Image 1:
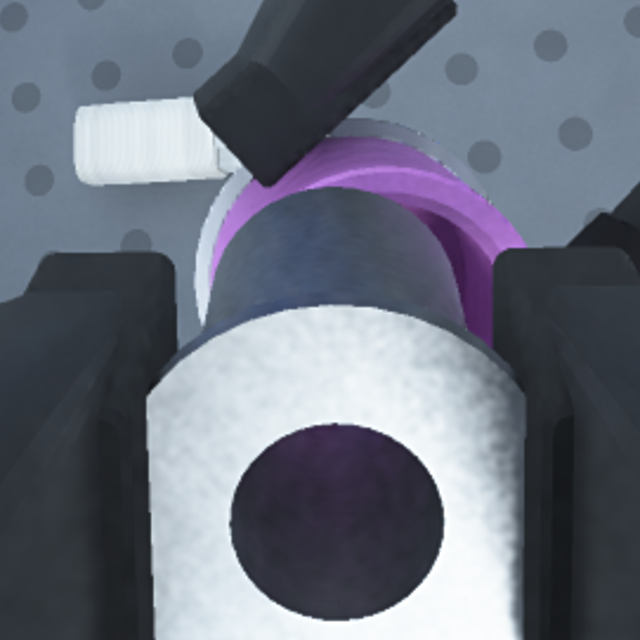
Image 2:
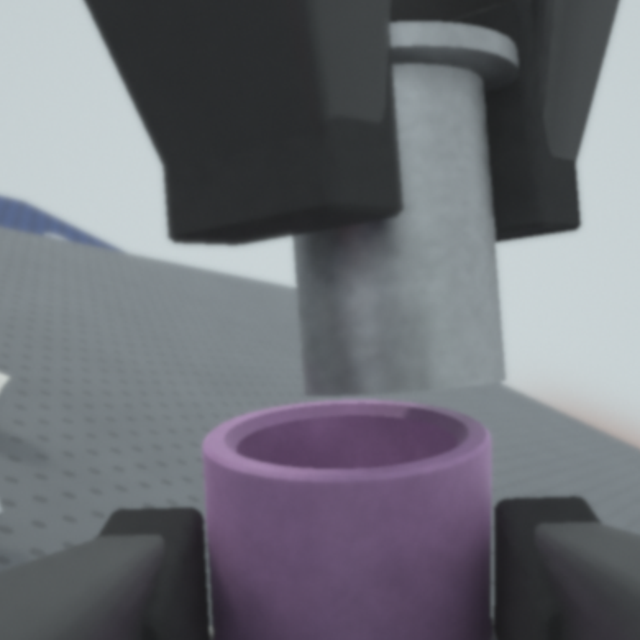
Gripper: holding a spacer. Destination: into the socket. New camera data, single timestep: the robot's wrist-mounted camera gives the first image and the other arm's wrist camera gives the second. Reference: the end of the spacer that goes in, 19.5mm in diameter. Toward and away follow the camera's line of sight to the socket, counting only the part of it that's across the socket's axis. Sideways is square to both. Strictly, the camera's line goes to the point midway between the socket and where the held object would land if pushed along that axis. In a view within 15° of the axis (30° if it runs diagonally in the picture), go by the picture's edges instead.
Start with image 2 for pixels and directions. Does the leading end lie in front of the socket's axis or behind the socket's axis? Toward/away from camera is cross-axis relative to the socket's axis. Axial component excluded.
Behind

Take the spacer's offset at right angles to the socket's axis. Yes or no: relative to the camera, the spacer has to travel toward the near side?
Yes

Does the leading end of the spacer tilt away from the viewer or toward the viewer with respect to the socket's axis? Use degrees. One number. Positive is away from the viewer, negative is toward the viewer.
-10.4

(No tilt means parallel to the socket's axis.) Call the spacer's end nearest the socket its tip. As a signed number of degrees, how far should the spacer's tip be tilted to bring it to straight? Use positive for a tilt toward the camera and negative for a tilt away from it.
-10.4°

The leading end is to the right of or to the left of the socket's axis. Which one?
Right

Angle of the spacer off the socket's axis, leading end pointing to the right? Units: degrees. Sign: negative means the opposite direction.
3.1
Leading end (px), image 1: (334, 305)
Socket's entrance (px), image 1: (385, 335)
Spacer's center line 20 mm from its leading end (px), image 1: (335, 429)
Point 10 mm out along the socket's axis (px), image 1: (405, 370)
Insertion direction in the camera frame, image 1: [-0.09, -0.01, 1.00]
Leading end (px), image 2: (404, 387)
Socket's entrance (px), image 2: (346, 432)
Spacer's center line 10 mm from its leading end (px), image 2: (396, 284)
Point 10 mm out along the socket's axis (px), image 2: (343, 329)
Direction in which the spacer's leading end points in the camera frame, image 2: [0.08, 1.00, -0.02]
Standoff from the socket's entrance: 4.0 mm
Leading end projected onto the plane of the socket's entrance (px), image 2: (405, 427)
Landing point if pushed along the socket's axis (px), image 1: (328, 293)

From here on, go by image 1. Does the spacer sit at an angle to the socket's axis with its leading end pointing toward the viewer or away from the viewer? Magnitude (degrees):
Toward, 5.6°

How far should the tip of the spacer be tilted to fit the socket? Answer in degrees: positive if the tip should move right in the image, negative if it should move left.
-9.3°

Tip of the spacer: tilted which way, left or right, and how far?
9.3° to the right
